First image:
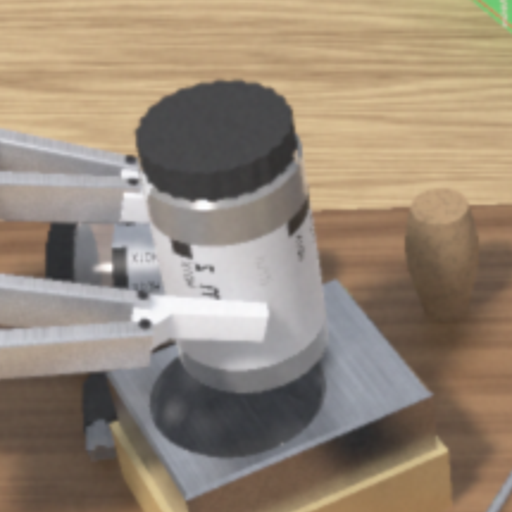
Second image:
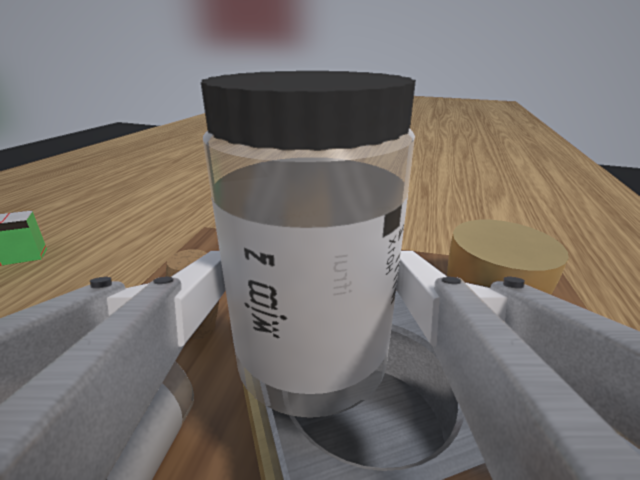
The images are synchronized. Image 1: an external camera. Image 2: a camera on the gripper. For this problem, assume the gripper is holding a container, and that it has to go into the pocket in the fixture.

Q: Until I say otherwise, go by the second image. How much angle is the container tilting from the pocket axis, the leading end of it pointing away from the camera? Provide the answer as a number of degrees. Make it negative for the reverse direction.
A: 1
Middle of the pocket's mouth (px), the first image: (237, 393)
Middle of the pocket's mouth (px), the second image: (371, 379)
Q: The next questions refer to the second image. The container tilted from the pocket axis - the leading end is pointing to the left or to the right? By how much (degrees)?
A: 1° right
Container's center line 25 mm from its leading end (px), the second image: (311, 305)
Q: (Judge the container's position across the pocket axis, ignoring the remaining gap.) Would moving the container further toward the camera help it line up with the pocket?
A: Yes
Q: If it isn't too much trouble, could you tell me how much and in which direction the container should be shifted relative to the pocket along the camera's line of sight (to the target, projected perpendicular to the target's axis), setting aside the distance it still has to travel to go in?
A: 7.0 mm toward the camera
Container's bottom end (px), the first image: (254, 344)
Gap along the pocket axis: 3.1 mm
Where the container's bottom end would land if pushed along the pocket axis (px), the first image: (255, 350)
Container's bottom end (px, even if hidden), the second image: (312, 354)
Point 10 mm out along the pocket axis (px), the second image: (373, 360)
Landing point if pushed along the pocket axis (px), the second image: (312, 359)
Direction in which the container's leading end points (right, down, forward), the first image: [0.11, 0.67, 0.73]
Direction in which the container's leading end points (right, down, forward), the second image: [0.00, 0.88, 0.48]
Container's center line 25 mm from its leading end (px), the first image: (245, 295)
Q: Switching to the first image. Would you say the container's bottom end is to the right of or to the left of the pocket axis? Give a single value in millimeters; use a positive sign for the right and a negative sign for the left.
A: 9.8
